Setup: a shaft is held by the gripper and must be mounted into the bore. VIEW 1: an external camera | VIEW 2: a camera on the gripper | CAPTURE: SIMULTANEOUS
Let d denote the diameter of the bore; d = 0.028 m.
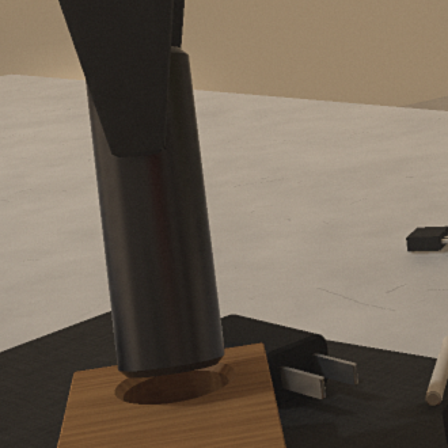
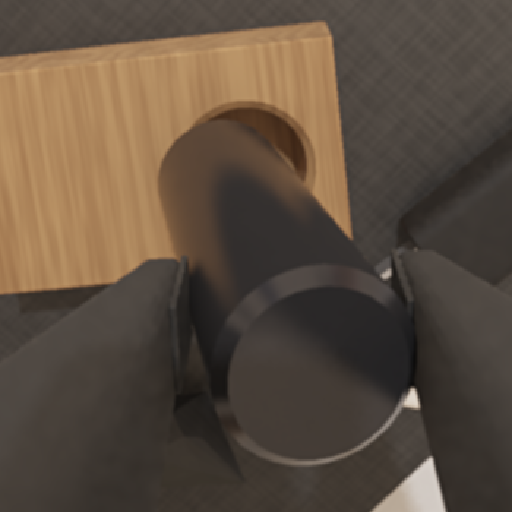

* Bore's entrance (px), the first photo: (175, 381)
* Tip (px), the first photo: (172, 369)
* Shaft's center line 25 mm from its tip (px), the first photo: (161, 273)
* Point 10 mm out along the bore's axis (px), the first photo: (170, 345)
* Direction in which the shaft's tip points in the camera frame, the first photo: [0.13, 0.99, -0.11]
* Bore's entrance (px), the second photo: (246, 168)
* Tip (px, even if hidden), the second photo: (219, 178)
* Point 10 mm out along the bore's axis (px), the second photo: (245, 182)
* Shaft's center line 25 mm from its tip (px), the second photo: (238, 216)
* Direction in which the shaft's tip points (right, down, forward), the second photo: [-0.19, -0.16, 0.97]
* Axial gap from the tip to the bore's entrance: 0.5 cm
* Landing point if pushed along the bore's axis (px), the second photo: (220, 170)
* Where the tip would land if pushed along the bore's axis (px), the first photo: (175, 389)

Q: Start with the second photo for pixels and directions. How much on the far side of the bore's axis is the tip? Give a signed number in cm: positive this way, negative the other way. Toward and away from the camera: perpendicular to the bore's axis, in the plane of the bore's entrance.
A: 0.2

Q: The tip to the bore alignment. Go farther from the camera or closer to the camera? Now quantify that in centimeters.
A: 0.2 cm closer

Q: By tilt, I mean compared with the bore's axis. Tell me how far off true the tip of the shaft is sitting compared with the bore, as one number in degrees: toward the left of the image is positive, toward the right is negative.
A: 12°

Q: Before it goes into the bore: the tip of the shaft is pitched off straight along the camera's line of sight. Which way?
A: Away from the lens

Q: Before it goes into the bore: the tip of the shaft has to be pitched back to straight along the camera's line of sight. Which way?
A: Toward the lens

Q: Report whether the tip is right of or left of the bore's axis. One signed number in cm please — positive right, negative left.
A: -0.6

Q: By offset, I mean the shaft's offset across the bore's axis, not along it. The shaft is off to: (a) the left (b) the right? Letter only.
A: a

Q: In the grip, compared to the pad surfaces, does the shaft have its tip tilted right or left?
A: Left
